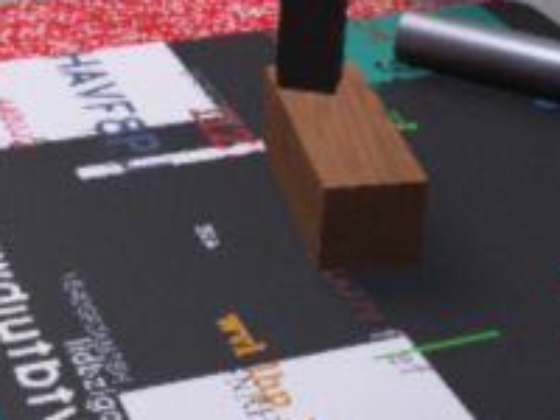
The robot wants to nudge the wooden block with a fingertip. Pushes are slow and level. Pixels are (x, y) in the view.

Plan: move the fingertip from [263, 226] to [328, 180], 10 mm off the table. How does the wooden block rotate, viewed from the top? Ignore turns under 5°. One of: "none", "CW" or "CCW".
CCW
